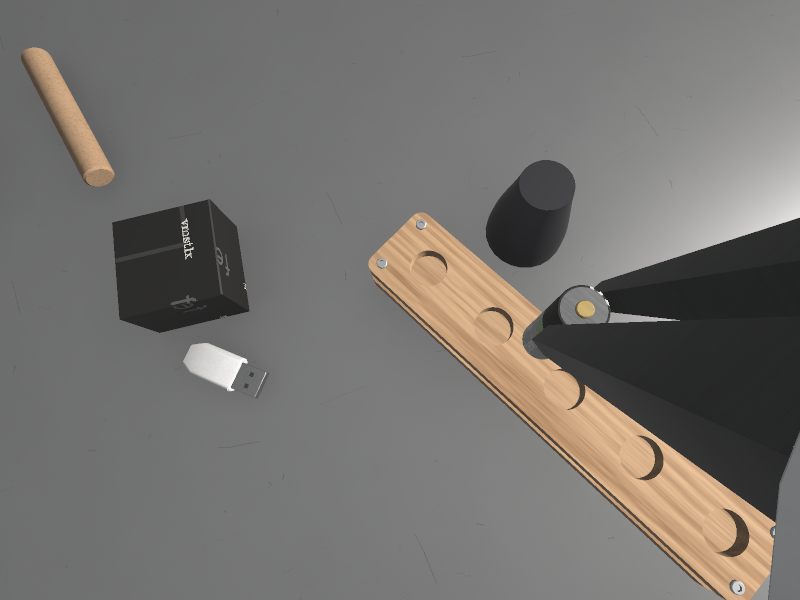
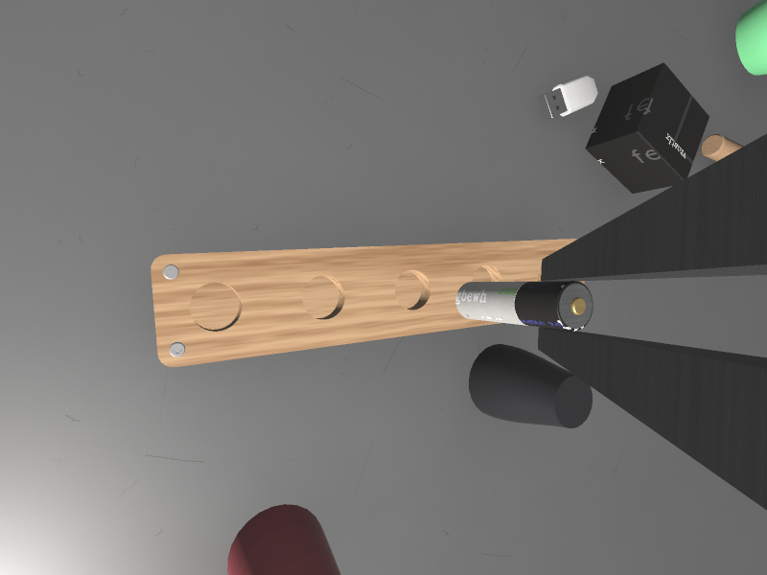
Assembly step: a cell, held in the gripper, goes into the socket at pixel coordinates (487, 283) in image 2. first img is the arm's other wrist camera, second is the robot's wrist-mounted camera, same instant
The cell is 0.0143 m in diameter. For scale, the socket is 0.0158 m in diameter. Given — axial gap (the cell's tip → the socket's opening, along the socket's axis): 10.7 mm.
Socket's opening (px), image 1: [493, 326]
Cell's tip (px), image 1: [541, 340]
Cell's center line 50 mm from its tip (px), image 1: [584, 309]
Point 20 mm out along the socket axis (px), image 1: [501, 315]
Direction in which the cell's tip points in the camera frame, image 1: [0.06, 0.25, 0.97]
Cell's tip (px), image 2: [470, 300]
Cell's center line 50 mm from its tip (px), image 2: [576, 306]
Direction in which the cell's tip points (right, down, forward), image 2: [-0.43, -0.01, 0.90]
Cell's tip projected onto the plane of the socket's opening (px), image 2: [454, 299]
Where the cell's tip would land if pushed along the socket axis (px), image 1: [535, 345]

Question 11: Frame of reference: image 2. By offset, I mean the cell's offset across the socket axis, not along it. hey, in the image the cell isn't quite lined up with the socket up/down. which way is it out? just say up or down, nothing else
down

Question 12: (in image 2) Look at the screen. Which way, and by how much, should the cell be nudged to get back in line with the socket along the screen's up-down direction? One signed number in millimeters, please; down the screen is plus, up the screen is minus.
-7.0 mm

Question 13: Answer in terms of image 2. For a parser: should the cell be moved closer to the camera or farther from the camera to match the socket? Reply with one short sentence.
It should be moved farther from the camera.

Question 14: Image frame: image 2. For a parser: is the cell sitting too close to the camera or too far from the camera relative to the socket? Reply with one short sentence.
It is too close to the camera.

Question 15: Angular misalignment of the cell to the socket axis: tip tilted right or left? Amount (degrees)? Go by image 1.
0°
